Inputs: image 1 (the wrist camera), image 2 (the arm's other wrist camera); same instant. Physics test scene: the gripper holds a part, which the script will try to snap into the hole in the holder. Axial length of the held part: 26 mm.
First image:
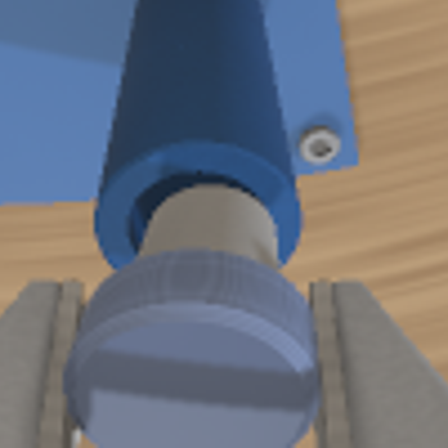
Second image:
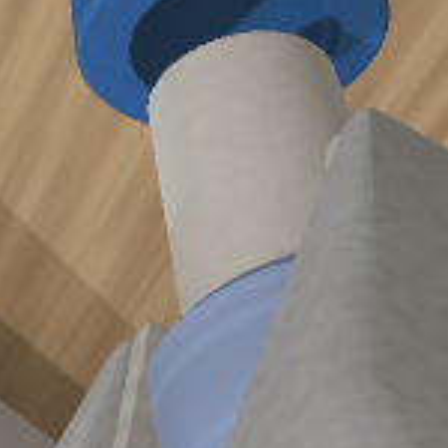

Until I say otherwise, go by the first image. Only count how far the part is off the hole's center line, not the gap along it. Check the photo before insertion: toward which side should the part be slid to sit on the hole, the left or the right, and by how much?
The left, 1.2 mm
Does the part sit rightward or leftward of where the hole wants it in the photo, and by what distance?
Rightward, 1.2 mm
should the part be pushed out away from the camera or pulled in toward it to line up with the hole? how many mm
pushed out away from the camera, 0.7 mm
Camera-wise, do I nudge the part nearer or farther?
farther
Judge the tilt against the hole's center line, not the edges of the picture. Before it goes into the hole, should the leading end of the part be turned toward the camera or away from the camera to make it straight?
toward
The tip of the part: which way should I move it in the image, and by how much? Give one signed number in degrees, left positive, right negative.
4°
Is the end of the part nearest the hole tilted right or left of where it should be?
right
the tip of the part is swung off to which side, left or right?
right
